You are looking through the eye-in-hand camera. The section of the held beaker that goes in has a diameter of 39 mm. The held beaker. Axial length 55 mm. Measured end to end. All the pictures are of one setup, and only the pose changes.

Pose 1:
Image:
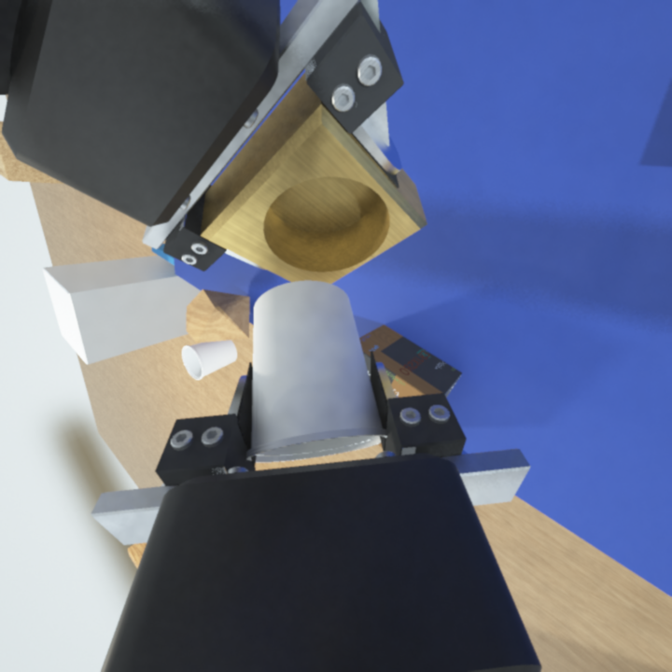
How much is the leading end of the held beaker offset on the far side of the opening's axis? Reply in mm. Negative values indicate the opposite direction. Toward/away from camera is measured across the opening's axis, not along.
+25.1

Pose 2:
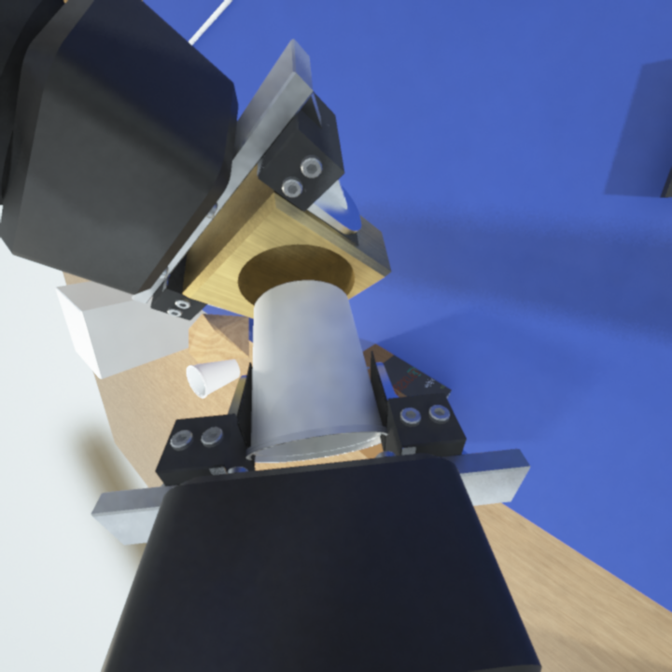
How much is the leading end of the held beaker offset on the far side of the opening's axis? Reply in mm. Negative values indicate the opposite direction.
+9.5

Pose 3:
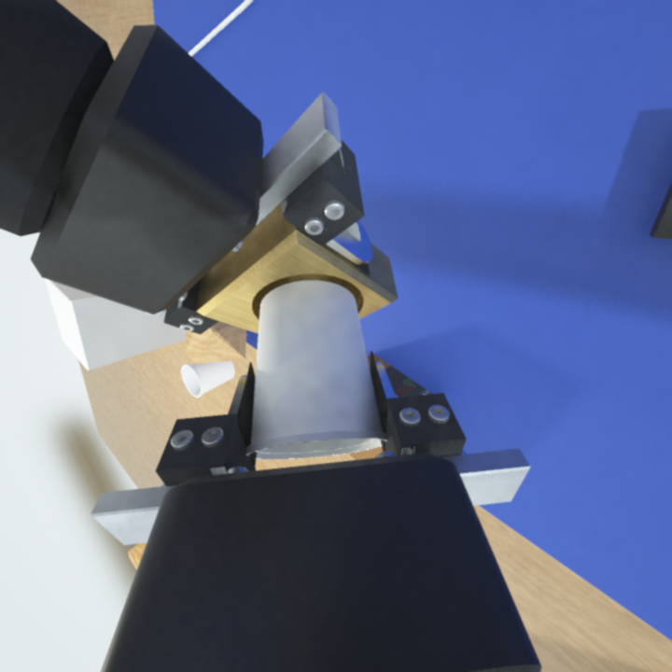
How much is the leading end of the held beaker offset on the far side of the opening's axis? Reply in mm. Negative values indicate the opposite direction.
0.0

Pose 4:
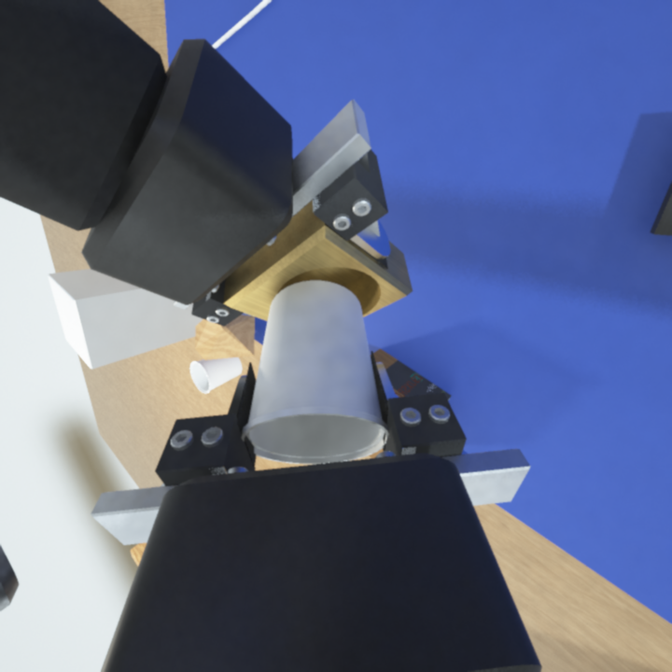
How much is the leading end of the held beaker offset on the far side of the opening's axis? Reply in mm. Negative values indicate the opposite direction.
+0.4

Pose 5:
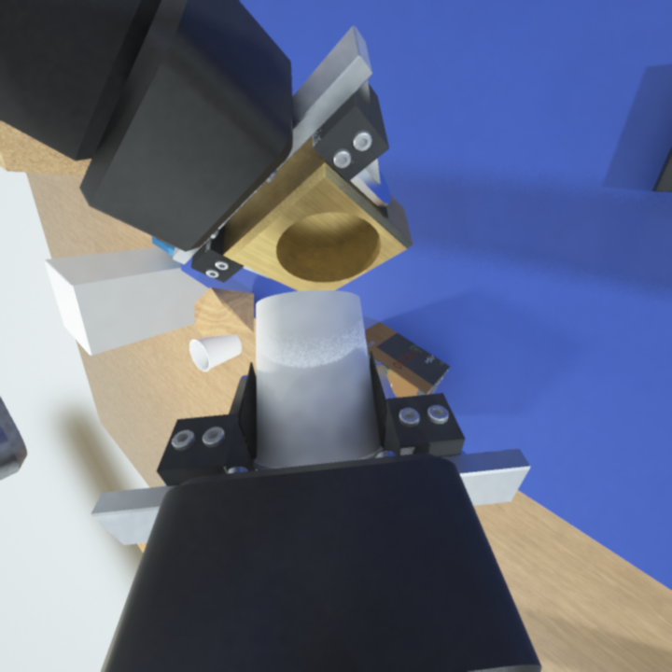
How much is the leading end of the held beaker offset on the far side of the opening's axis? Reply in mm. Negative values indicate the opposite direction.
-6.1

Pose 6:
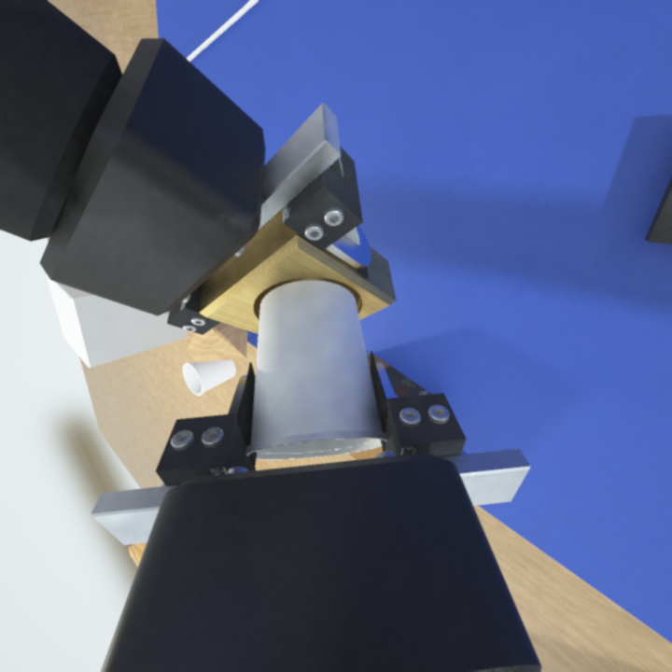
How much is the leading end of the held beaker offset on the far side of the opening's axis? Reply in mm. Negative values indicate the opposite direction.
-2.9

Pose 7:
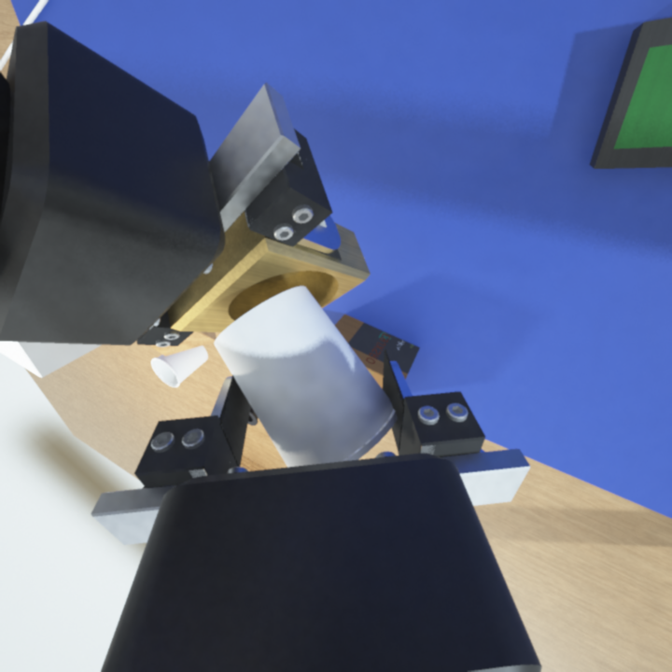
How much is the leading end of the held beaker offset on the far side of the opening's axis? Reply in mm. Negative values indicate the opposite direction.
-8.6

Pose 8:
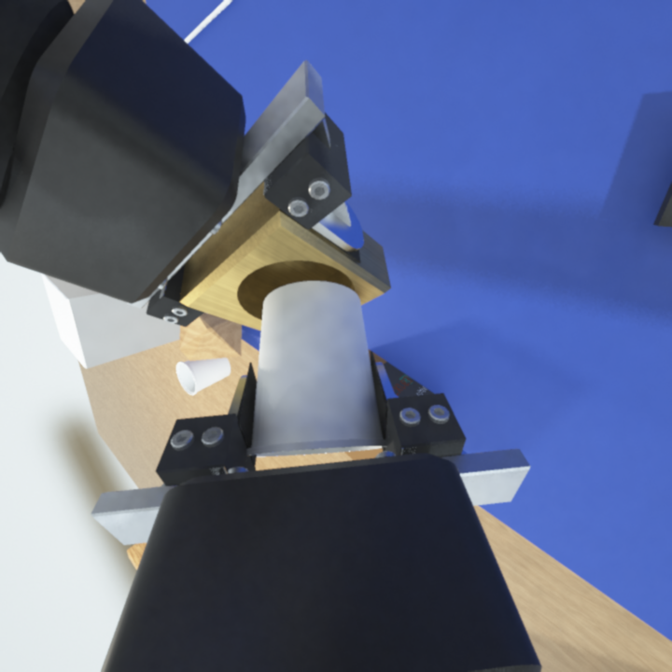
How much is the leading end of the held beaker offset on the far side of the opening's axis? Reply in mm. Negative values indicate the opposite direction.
+4.4
